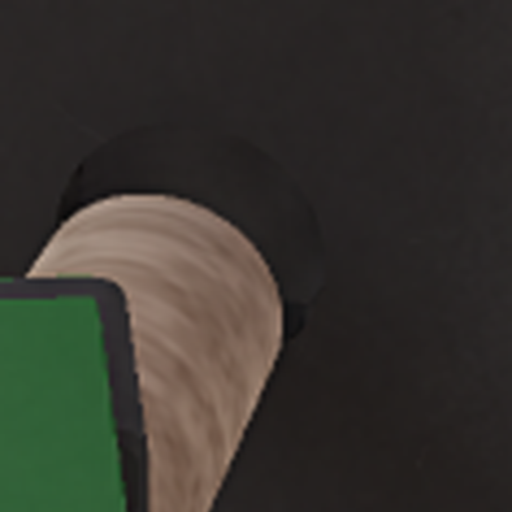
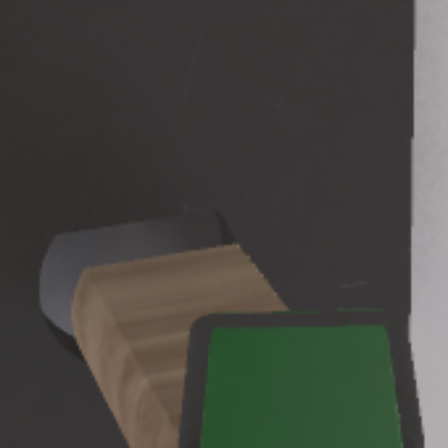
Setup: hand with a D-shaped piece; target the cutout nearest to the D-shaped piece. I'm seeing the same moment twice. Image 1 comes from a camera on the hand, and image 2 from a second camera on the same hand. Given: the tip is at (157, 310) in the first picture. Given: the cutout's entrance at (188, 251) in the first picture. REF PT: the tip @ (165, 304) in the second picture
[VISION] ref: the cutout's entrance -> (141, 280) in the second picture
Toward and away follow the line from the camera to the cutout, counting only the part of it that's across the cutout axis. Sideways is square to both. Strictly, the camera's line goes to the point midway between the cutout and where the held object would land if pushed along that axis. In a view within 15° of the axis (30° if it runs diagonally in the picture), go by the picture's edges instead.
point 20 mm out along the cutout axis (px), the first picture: (103, 405)
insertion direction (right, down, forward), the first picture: [0.29, -0.46, 0.84]
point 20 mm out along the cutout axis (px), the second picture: (209, 390)
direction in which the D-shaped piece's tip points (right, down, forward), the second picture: [-0.36, -0.44, 0.82]
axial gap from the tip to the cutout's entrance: 6.7 mm
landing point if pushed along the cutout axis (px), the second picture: (144, 271)
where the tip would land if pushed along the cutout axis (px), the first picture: (183, 262)
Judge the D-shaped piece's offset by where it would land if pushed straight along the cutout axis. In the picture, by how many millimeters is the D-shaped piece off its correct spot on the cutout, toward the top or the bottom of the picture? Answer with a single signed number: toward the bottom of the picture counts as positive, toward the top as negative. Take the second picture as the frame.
-0.8 mm
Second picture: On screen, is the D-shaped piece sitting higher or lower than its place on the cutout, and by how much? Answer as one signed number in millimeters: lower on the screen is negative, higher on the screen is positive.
+0.8 mm
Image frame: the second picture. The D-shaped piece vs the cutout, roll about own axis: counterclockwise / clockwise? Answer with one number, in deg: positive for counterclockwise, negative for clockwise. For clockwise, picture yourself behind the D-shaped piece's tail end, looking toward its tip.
0.0
